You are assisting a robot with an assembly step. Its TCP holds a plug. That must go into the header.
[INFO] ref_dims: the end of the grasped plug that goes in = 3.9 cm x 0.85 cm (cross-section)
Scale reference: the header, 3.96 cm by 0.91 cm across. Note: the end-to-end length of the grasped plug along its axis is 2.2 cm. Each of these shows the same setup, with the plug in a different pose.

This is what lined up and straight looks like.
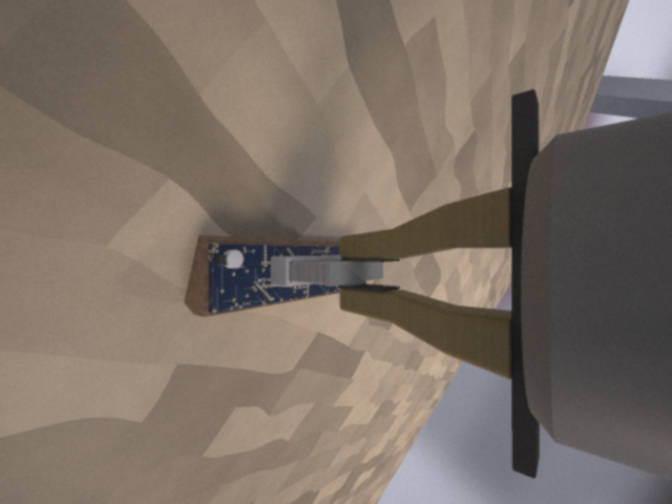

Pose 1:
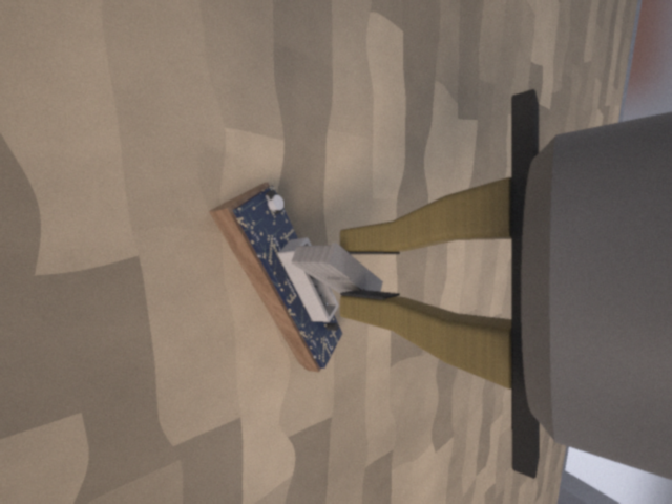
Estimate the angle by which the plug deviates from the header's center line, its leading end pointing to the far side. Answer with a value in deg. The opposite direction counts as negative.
7
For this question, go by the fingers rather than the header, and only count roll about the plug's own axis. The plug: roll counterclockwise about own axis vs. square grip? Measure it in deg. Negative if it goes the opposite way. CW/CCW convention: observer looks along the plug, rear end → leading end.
-26
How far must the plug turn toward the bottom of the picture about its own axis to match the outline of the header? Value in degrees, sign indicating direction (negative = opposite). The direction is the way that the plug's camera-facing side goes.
-31
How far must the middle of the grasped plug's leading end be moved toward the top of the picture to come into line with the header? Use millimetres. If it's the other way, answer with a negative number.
-4.5
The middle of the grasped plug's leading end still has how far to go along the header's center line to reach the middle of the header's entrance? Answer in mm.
3.8 mm

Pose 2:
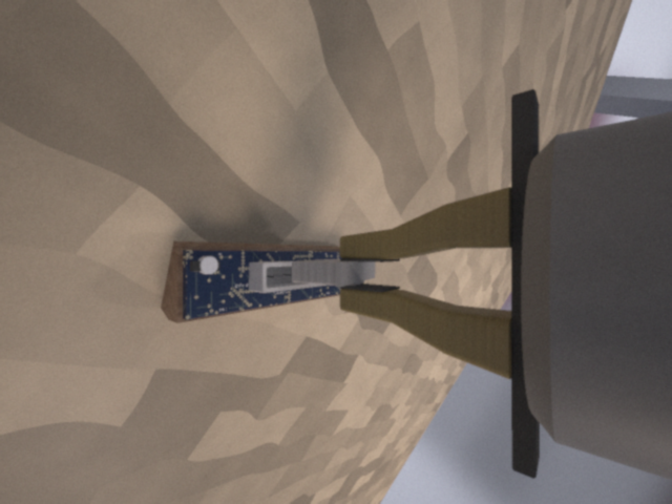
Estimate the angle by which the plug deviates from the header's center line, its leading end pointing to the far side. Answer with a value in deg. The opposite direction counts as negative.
-14
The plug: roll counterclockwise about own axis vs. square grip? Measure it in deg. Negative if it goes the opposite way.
0
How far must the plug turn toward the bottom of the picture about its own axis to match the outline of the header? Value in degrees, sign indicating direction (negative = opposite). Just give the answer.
0
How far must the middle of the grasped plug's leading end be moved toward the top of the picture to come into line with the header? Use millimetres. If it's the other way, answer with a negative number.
-3.2
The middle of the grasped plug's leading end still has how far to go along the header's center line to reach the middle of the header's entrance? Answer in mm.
7.5 mm

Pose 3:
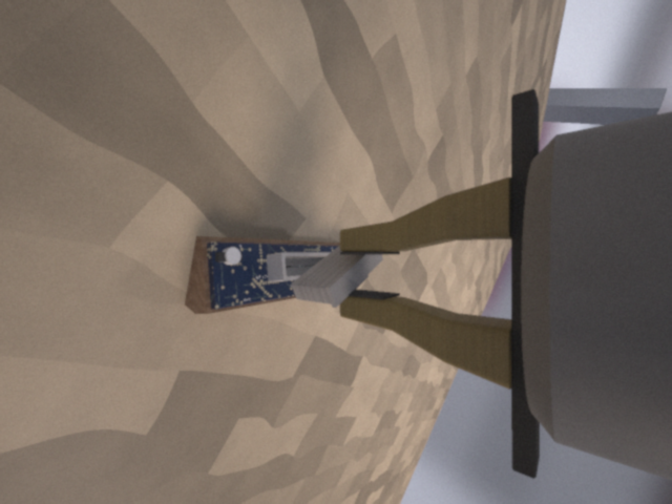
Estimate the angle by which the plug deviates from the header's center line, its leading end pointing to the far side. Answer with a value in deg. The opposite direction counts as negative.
3
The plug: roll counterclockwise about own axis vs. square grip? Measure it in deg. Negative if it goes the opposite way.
26
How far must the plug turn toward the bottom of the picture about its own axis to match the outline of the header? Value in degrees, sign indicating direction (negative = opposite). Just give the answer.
-26
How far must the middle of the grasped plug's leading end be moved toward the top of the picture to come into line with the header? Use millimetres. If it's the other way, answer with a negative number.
2.8
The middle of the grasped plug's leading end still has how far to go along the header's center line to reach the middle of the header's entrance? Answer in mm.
6.2 mm
